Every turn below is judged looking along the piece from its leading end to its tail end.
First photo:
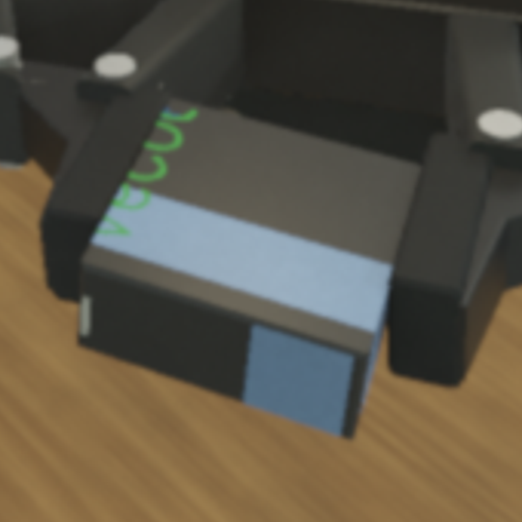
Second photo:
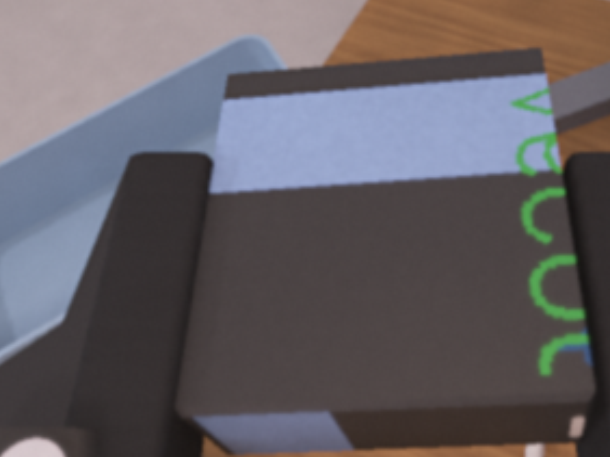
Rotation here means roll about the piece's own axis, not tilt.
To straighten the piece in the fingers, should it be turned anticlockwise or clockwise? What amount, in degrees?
anticlockwise, 8°
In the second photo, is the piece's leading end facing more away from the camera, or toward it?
away
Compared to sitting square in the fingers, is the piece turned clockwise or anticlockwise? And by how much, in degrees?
clockwise, 8°
